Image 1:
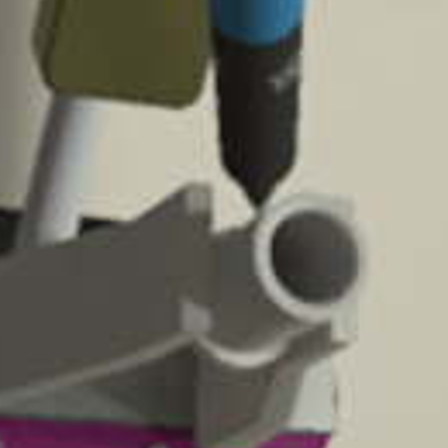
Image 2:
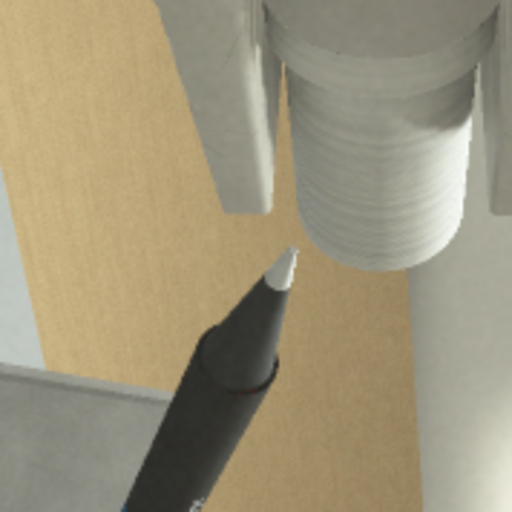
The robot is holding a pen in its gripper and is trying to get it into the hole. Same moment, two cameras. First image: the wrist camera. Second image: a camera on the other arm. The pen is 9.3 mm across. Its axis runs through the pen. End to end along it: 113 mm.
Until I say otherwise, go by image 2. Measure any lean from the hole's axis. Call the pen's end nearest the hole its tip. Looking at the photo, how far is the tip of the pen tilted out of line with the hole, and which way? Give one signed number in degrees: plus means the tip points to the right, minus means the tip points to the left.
21°
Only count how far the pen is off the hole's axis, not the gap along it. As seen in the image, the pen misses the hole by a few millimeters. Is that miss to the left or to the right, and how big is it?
To the left, 8.7 mm
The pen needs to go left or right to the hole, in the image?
Right
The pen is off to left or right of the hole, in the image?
Left
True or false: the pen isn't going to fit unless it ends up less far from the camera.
False
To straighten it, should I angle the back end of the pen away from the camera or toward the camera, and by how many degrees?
Away from the camera, 4 degrees
